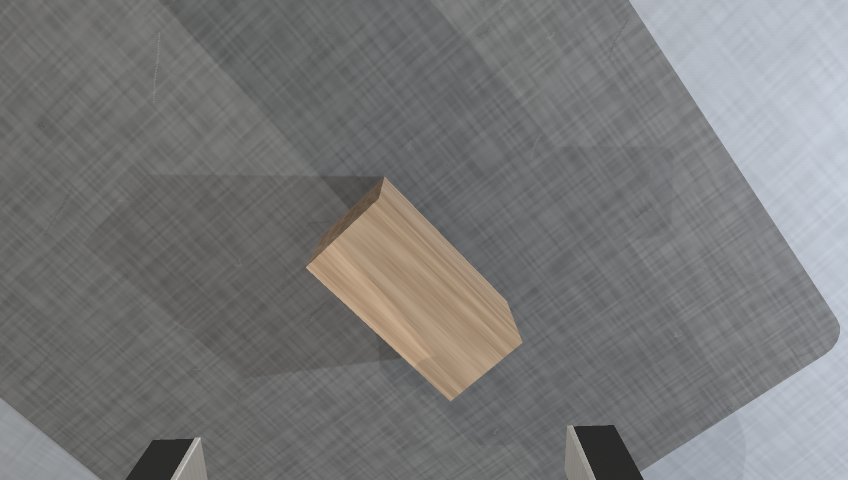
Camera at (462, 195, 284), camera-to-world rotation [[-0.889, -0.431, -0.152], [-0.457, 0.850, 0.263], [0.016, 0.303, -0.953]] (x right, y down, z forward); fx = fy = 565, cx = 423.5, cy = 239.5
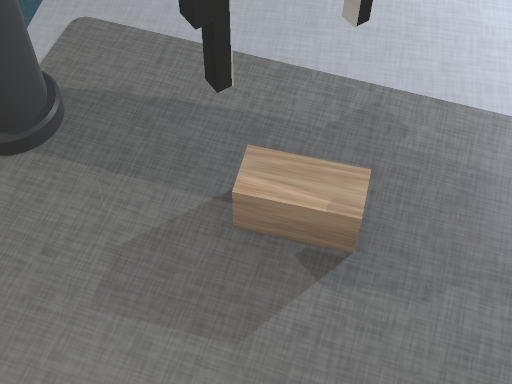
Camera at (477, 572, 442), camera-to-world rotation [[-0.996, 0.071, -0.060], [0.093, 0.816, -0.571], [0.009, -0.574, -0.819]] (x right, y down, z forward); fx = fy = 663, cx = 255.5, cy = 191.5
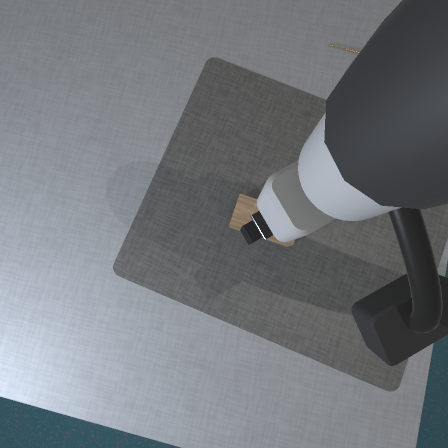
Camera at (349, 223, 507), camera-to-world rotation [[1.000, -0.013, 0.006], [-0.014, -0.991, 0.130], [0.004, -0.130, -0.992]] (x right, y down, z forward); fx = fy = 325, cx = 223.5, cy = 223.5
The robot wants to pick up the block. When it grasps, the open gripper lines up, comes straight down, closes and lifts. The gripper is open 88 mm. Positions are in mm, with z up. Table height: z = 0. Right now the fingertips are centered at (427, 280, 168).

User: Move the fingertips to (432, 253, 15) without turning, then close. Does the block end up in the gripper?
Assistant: No

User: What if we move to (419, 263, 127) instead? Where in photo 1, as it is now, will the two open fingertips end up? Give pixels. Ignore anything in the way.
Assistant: (295, 337) and (582, 328)

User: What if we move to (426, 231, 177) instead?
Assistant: (274, 310) and (699, 297)

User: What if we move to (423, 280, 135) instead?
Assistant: (254, 390) and (548, 380)

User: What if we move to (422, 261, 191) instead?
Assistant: (218, 475) and (663, 460)

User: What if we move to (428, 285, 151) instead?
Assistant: (215, 429) and (535, 419)

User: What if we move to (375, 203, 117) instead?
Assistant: (509, 223) and (793, 215)
